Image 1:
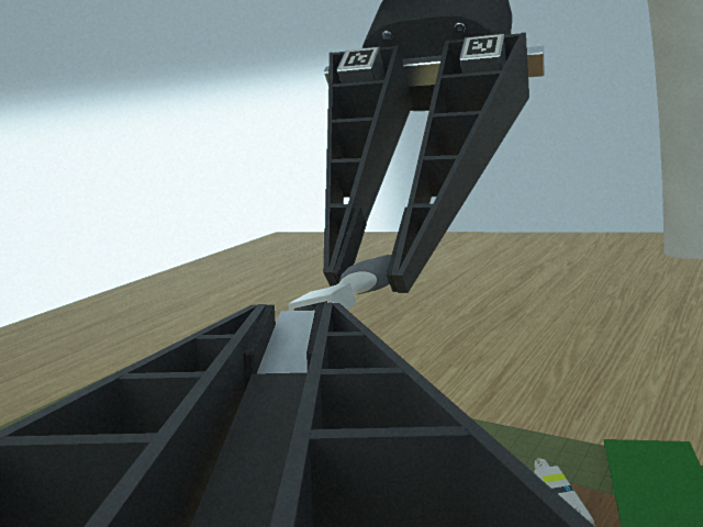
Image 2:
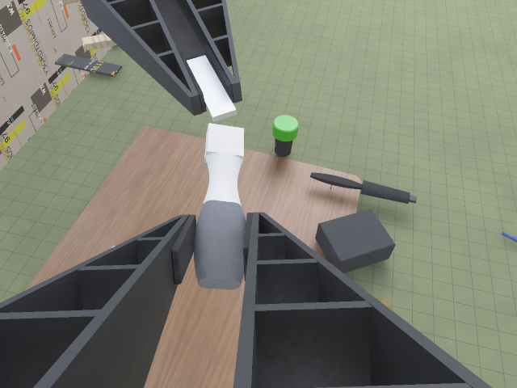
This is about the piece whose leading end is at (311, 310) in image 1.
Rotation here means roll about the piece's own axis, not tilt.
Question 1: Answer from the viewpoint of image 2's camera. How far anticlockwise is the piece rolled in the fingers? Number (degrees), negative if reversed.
-15

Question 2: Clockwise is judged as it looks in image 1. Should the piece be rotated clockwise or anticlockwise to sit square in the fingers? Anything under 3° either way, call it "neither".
Clockwise
